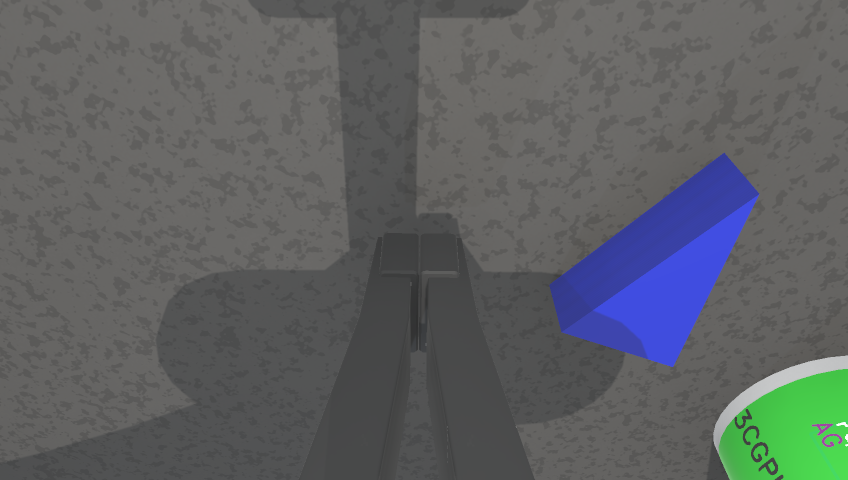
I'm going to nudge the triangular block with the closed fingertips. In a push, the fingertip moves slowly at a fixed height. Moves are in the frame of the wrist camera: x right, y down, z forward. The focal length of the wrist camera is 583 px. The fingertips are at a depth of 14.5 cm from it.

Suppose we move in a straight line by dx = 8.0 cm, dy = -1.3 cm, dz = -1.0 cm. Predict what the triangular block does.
It slides, and turns clockwise by about 30° (seen from above).
